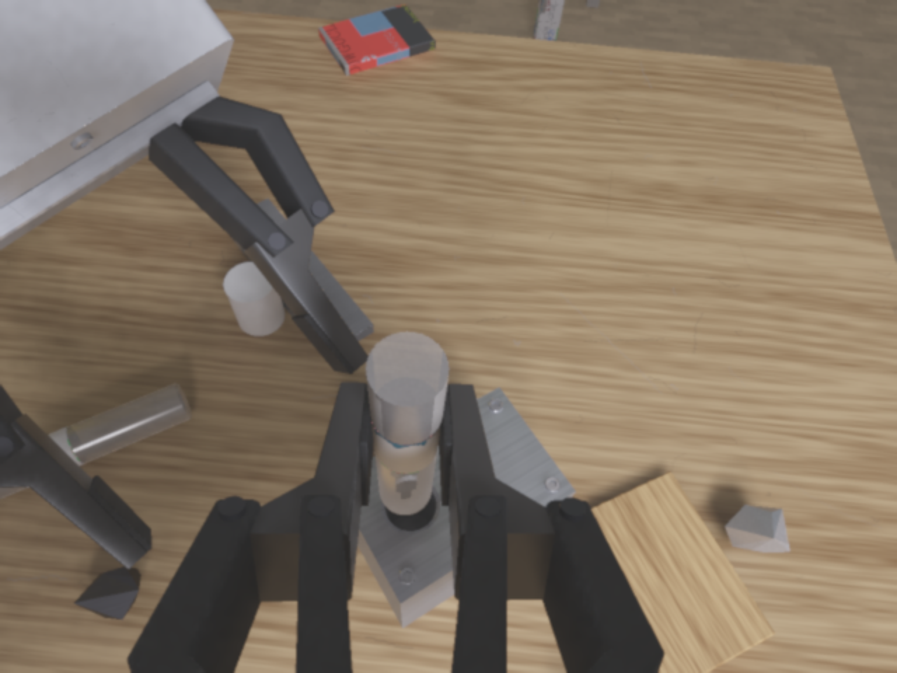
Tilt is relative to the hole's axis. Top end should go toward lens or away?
away
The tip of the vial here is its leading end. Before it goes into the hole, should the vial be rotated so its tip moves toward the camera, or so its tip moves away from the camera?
It should be rotated so its tip moves toward the camera.
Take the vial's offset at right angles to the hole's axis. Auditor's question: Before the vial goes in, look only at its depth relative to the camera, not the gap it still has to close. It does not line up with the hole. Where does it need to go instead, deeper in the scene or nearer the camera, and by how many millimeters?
Nearer the camera, 1 mm
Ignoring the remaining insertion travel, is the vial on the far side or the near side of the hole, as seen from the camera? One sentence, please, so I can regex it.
It is on the far side.
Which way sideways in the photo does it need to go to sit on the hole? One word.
right
